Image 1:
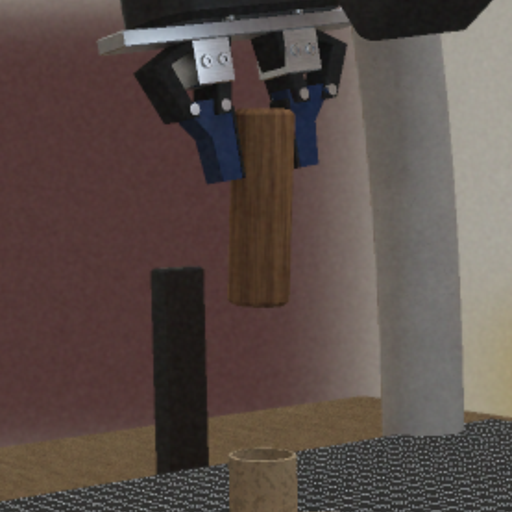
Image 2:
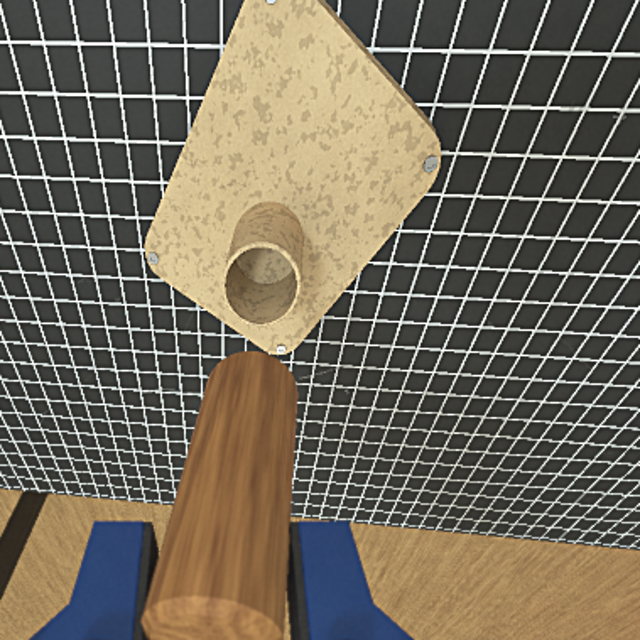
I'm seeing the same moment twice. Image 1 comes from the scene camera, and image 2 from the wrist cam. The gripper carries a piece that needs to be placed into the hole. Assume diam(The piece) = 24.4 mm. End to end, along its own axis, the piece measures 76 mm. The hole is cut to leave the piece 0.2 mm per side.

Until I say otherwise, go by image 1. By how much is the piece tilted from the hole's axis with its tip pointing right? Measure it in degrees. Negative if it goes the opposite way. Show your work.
Tip at (258, 304)
50 mm back along its center line: (261, 177)
If it were straight, that would be at (255, 177)
The difference has a component of 6.3 px right
At about 2.57 px/mm, that's 6.3 / 2.57 = 2.5 mm
Its tail end leans asin(2.5 / 50) = 3° that way, so its tip points left
Answer: -3

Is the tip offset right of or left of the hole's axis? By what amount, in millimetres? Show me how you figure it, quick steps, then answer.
Tip at (258, 304), hole at (262, 454)
Gap along the axis ≈ 60.8 mm
Pushed straight in, it lands at (261, 456)
Its miss has a component of 0.6 px left
Scale that way ≈ 2.51 px/mm
Offset = 0.6 / 2.51 = 0.2 mm
Answer: 0.2 mm left

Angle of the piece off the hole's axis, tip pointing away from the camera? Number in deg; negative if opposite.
3

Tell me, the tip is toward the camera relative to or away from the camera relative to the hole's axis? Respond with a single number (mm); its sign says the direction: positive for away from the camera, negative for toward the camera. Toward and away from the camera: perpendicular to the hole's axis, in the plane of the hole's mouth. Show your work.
Image 1: tip at (258, 304), hole at (262, 454)
Image 2: tip at (251, 392), hole at (260, 288)
Let g be the gap along the axis, d the offset away from image 1's camera, and s the offset to the right in image 1
s ≈ -0.2 mm
In image 1 it looks 58.9 mm out along the axis: 0.98 g + 0.19 d = 58.9
In image 2 it looks 23.6 mm out along the axis: 0.43 g + 0.75 d - 0.5 s = 23.6
Solving: g = 60.8 mm, d = -3.5 mm
Answer: -3.5
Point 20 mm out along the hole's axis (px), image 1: (261, 405)
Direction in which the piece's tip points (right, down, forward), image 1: [-0.01, 0.99, 0.12]
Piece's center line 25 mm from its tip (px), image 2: (242, 451)
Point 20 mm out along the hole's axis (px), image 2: (255, 319)
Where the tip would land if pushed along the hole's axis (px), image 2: (268, 280)

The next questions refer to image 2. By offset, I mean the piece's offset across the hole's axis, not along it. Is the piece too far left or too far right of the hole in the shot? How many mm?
Right, 2.3 mm

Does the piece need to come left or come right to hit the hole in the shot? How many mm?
Left, 2.3 mm

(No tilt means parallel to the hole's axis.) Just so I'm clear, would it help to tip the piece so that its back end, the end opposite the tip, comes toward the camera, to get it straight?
No

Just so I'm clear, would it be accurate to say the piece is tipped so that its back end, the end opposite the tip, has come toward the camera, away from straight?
Yes
